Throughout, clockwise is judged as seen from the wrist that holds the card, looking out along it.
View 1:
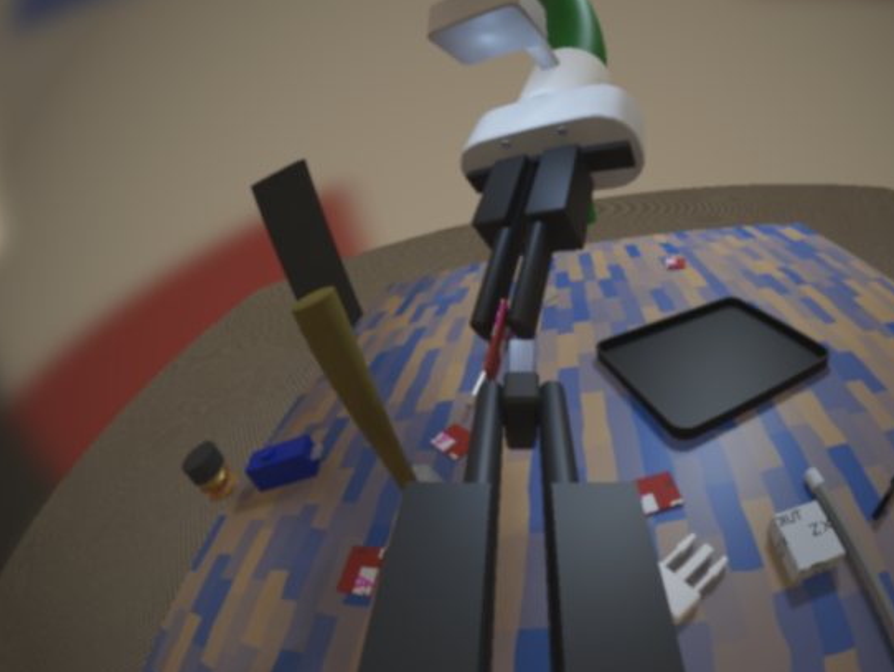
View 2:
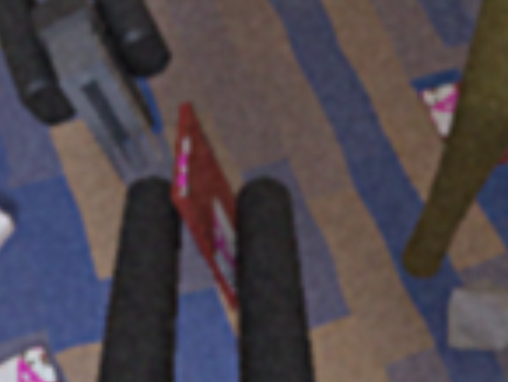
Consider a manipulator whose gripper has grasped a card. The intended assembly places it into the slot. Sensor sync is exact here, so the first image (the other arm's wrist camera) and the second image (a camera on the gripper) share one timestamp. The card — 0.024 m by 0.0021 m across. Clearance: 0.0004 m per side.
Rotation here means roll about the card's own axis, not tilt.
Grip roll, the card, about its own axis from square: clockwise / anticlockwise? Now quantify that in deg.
Anticlockwise, 23 deg
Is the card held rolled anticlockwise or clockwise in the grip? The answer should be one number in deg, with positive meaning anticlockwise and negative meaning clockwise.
+23
